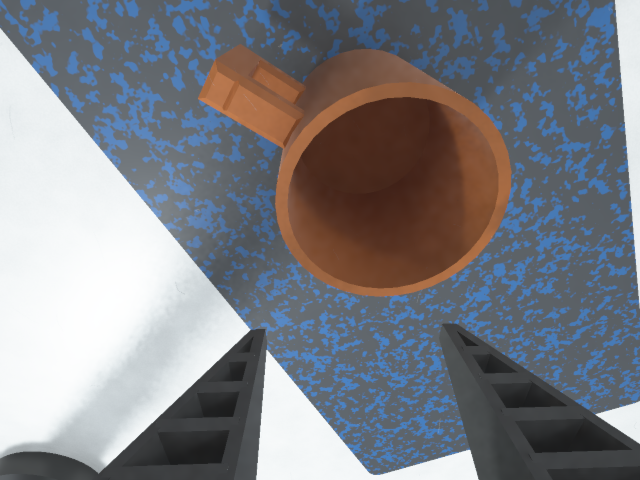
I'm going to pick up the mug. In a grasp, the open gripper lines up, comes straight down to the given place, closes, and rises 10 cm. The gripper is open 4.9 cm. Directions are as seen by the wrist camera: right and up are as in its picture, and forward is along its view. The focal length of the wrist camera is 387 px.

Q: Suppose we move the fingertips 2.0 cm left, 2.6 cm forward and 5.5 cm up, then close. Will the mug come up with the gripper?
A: Yes.

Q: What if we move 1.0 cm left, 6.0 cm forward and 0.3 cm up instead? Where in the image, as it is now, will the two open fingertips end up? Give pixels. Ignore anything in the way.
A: (262, 295) and (374, 292)

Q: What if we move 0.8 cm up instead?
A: (266, 308) and (440, 303)

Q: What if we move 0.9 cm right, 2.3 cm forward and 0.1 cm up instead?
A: (303, 315) and (446, 311)

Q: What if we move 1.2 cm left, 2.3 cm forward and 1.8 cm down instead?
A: (239, 370) and (382, 366)
